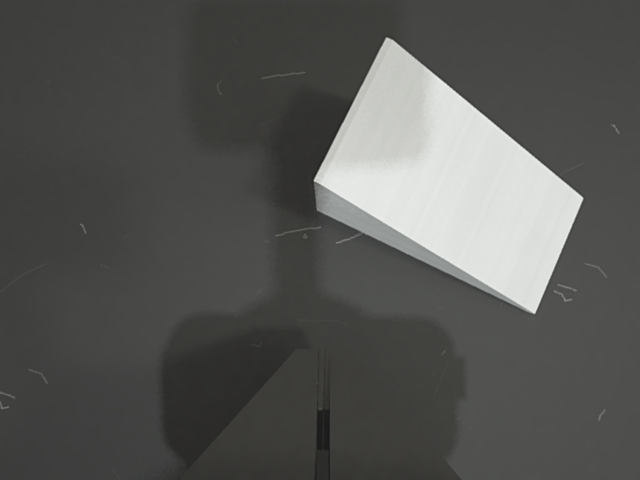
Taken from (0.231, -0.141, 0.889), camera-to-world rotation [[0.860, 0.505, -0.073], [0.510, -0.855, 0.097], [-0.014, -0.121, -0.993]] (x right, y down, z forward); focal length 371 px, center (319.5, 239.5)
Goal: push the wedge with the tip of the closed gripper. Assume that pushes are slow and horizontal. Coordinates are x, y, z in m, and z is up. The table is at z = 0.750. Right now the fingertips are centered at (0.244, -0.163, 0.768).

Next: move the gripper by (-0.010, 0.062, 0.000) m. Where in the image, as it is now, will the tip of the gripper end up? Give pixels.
(393, 186)

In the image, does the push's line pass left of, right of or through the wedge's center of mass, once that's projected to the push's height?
Left of it

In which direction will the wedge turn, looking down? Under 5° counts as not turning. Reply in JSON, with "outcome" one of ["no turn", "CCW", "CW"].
{"outcome": "CW"}

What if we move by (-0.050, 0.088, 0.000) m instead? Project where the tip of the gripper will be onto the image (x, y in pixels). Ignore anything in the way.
(328, 67)
